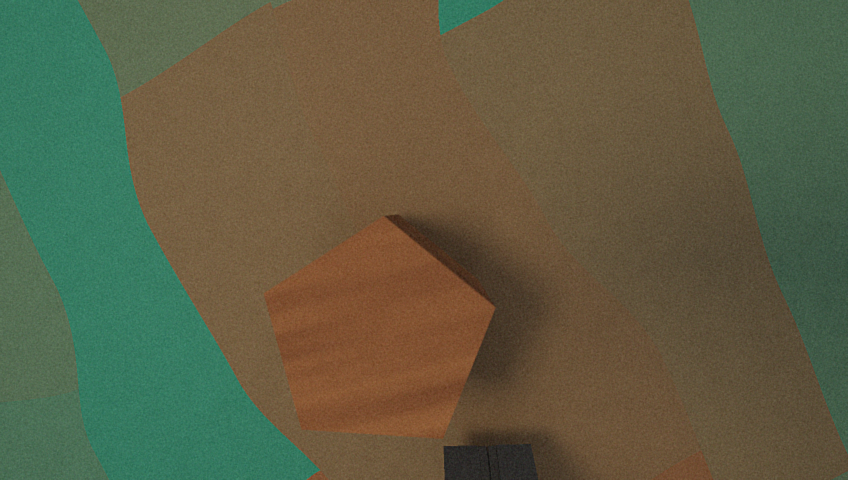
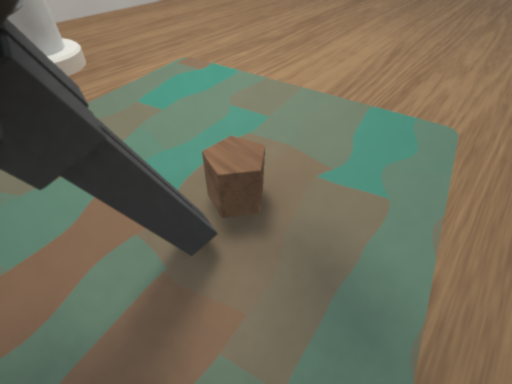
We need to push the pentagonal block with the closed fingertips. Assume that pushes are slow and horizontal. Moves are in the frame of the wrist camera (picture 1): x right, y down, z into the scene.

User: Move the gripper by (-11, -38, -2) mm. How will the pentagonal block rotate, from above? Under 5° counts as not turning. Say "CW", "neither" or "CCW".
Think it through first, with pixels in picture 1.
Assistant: The push goes from (486, 474) to (439, 312).
In picture 1, it goes mostly up.
The center of mass is at (386, 316). Projected to the push's height, it's at (390, 307).
The push's line passes right of the center of mass.
Pushing up, right of the center of mass, turns it counterclockwise.
Answer: CCW

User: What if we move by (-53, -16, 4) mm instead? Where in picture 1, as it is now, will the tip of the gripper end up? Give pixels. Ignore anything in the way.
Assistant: (265, 400)

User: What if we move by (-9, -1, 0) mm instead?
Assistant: (449, 471)

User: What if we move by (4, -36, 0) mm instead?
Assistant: (502, 321)
